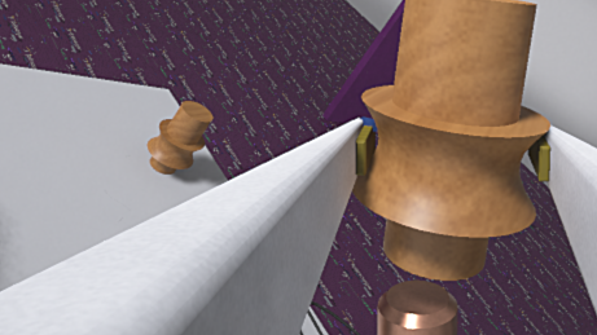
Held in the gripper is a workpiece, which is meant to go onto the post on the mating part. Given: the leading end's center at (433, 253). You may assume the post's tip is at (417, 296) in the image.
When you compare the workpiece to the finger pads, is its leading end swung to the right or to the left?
Left

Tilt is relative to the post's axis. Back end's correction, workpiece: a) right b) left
b

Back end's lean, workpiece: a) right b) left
a

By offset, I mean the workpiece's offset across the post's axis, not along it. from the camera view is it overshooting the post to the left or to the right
to the right

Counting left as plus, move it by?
3.6 mm

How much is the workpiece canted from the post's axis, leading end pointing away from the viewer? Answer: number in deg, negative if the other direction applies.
0
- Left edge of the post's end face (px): (386, 295)
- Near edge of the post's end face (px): (417, 314)
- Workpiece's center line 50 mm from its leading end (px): (463, 46)
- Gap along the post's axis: 10.9 mm
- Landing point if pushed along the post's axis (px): (433, 297)
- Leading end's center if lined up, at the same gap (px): (418, 252)
